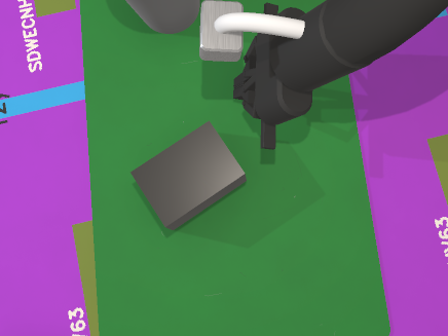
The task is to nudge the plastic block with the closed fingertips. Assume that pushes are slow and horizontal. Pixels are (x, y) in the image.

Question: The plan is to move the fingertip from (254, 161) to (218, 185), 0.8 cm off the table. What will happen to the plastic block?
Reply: It slides, and turns clockwise by about 25° (seen from above).

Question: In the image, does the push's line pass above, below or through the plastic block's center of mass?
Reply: Below it

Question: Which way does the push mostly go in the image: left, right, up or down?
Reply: left
